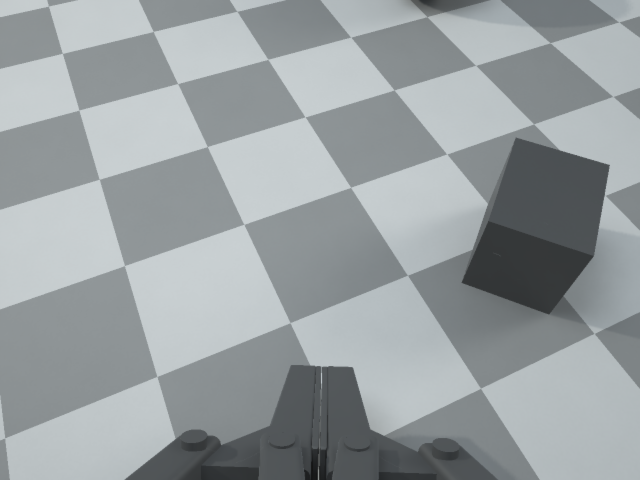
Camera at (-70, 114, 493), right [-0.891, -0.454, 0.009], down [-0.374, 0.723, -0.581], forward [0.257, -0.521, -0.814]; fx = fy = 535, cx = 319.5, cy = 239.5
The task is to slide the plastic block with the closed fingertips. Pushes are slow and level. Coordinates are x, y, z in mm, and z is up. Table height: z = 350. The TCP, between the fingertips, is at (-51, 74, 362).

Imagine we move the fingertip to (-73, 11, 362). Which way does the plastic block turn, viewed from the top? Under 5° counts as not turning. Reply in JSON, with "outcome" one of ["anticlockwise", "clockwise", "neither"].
{"outcome": "clockwise"}

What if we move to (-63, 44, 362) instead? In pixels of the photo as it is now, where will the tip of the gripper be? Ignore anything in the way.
(408, 324)

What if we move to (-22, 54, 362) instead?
(259, 293)
